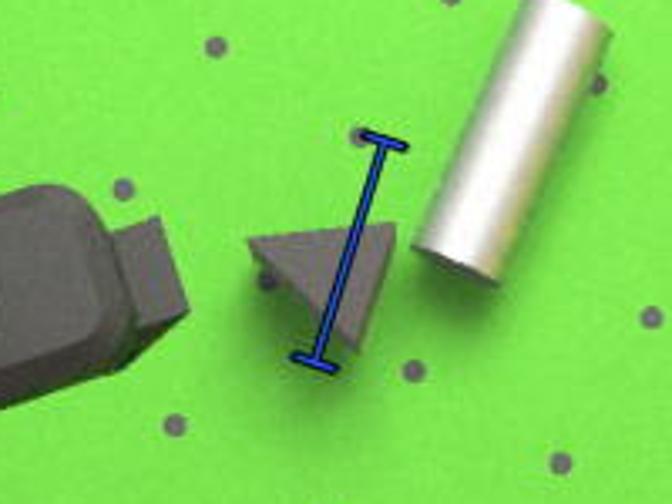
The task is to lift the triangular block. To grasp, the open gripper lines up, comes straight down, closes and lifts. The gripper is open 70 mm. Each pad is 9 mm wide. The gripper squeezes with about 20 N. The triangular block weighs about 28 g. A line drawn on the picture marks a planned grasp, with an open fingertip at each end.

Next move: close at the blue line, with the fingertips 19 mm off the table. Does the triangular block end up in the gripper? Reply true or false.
true
